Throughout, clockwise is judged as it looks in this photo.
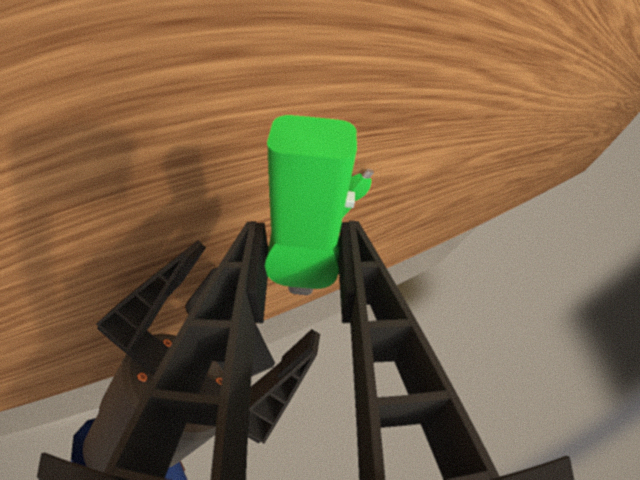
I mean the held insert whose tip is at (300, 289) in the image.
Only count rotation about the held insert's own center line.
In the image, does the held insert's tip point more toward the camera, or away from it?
away
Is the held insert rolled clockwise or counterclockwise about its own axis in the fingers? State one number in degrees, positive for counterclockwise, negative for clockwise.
-4
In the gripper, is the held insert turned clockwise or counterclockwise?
clockwise
